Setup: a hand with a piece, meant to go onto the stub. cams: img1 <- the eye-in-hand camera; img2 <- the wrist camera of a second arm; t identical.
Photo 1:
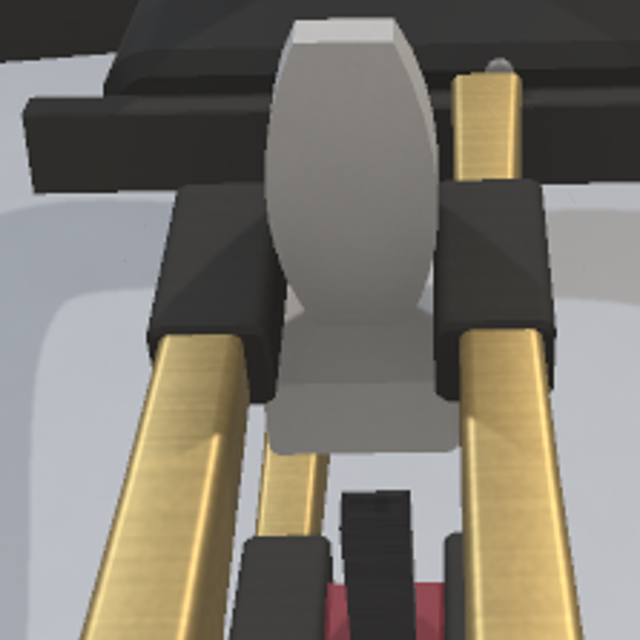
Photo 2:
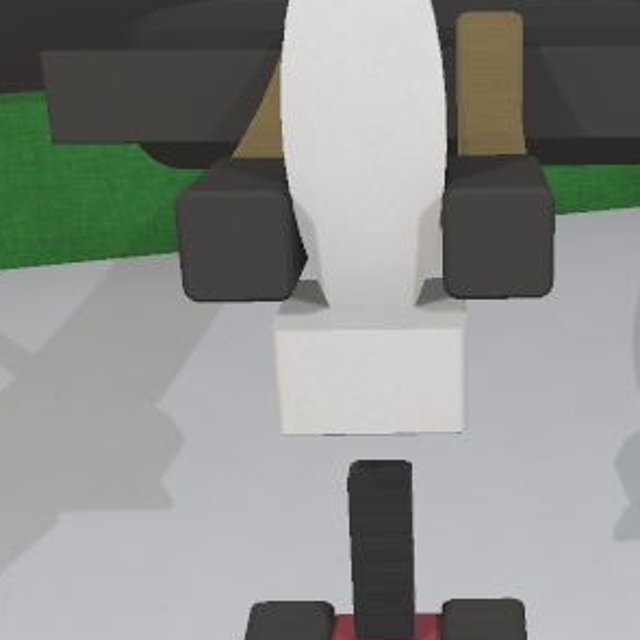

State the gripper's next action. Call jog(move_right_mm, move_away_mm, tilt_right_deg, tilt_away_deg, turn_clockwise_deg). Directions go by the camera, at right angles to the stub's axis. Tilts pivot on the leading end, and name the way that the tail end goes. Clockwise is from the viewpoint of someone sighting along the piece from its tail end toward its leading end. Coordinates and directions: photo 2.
jog(0.0, 5.9, 0, 0, 0)
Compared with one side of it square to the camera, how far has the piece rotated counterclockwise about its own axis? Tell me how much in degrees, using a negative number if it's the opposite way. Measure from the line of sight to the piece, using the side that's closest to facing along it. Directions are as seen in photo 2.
-5
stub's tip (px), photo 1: (374, 503)
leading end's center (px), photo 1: (367, 384)
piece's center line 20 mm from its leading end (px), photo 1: (357, 244)
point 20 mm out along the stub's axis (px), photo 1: (365, 374)
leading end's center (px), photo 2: (377, 402)
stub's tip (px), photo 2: (379, 463)
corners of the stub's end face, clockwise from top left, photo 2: (357, 460), (403, 459), (402, 467), (356, 468)
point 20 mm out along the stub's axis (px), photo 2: (373, 291)
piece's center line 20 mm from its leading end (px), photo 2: (369, 209)
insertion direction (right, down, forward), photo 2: [0.00, 0.94, 0.34]
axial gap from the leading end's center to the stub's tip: 10.2 mm
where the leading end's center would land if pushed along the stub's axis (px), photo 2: (381, 491)
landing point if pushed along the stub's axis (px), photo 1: (371, 447)
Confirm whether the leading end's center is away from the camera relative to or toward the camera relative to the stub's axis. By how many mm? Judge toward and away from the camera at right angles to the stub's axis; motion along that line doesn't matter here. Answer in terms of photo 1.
away, 5.9 mm
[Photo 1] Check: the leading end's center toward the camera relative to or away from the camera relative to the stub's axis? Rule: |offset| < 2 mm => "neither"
away
